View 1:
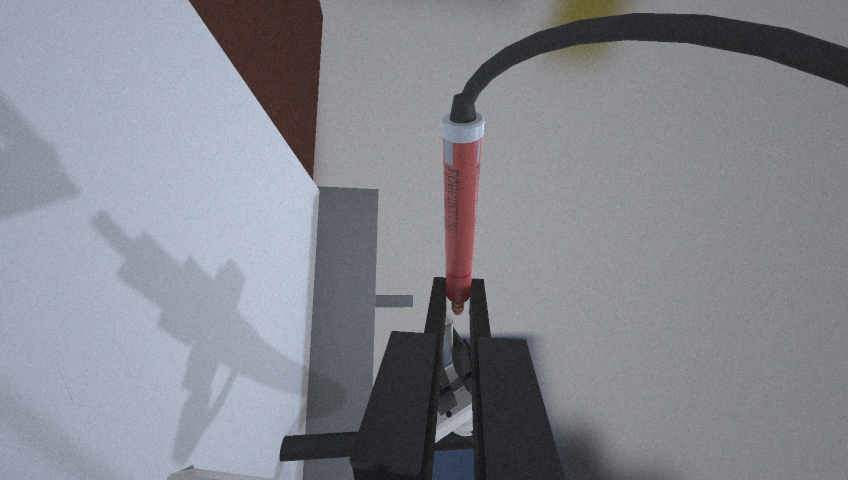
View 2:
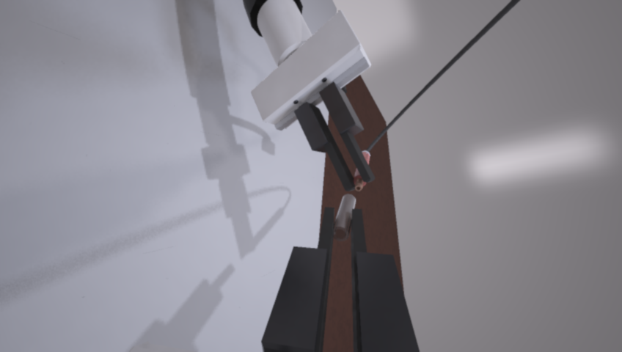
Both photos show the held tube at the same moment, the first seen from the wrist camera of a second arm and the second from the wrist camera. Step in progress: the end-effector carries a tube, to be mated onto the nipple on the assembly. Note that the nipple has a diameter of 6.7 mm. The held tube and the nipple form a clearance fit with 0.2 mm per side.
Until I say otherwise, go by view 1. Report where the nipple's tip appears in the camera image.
x=457, y=311
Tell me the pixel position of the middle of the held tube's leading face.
x=443, y=321
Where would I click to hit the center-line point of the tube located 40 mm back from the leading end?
x=444, y=351
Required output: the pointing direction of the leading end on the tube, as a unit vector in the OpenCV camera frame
[-0.07, -0.71, -0.70]
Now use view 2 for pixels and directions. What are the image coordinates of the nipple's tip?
x=358, y=188
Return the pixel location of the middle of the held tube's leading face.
x=349, y=199
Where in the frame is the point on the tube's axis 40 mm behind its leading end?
x=341, y=227
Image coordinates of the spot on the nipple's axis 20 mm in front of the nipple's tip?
x=356, y=198
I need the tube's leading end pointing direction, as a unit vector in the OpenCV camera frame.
[0.28, -0.35, 0.89]
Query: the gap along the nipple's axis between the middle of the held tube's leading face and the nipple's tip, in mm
13 mm
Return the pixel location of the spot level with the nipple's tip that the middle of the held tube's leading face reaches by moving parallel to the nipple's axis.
x=350, y=193
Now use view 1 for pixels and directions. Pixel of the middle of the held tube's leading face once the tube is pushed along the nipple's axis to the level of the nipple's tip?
x=443, y=308
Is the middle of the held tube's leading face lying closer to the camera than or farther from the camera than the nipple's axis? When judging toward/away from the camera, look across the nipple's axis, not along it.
farther
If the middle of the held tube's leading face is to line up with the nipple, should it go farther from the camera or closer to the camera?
closer
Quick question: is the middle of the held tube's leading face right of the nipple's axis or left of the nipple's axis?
left
